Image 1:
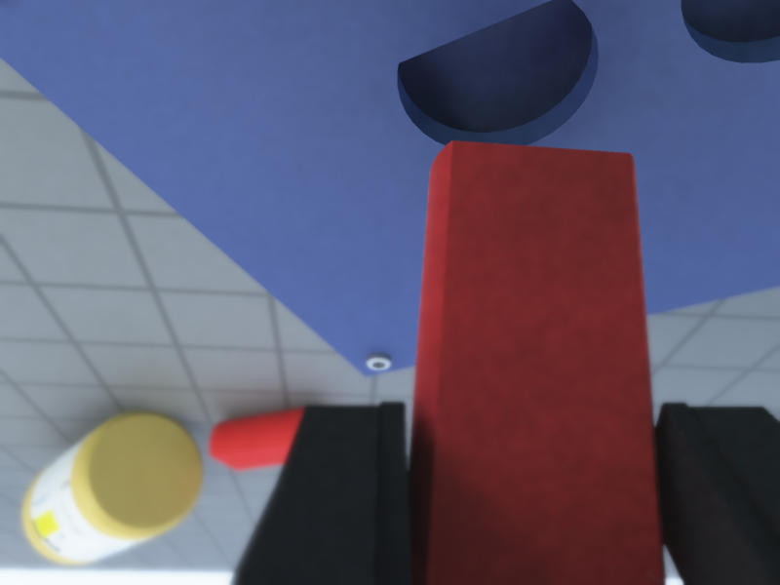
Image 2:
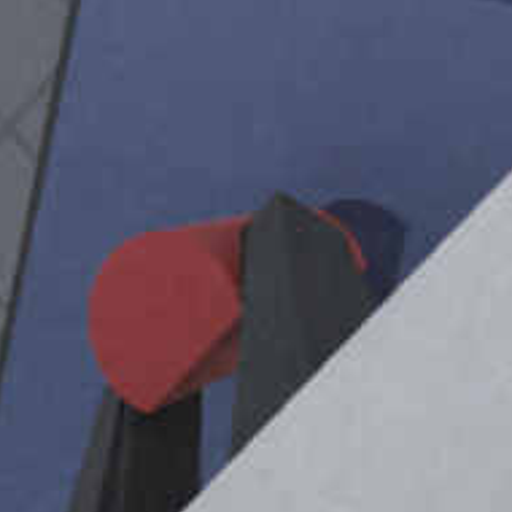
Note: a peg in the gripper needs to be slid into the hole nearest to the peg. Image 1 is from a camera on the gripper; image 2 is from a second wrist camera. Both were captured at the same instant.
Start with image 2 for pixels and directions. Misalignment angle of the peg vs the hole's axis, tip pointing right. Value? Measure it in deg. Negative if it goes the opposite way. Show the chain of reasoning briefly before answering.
Tip at (301, 277)
30 mm back along its center line: (186, 315)
If it were straight, that would be at (212, 377)
The difference has a component of 29.3 px left
At about 9.08 px/mm, that's 29.3 / 9.08 = 3.2 mm
Its back end leans asin(3.2 / 30) = 6° that way, so its tip points right
=> 6

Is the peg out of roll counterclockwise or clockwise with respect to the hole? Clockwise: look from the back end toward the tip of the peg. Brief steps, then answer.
Across its tip, its midline runs from (266, 236) to (338, 319)
Matched to the hole, that would run from (255, 256) to (350, 299)
So it's rolled about 26° clockwise
=> clockwise

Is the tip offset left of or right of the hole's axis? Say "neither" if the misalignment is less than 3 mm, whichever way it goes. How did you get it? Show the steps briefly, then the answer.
Tip at (301, 277), hole at (358, 265)
Gap along the axis ≈ 8.5 mm
Pushed straight in, it lands at (320, 255)
Its miss has a component of 37.6 px left
Scale that way ≈ 7.21 px/mm
Offset = 37.6 / 7.21 = 5.2 mm
=> left

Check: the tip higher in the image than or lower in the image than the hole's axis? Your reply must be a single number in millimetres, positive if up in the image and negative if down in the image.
0.7

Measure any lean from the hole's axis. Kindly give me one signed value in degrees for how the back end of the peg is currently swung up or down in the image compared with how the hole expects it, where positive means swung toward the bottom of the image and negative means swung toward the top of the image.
-11°

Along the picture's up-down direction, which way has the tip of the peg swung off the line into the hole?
Downward
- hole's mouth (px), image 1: (496, 78)
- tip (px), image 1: (528, 180)
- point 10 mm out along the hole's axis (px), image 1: (507, 155)
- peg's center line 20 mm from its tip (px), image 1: (528, 401)
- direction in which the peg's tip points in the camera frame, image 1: [0.08, -0.92, 0.38]
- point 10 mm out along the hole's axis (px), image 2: (337, 291)
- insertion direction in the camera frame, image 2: [0.35, -0.08, 0.93]
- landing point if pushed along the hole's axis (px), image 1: (518, 117)

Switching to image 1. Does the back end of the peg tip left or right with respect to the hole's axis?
left

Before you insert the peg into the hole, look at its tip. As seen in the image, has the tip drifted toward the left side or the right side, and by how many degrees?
The right side, 8 degrees
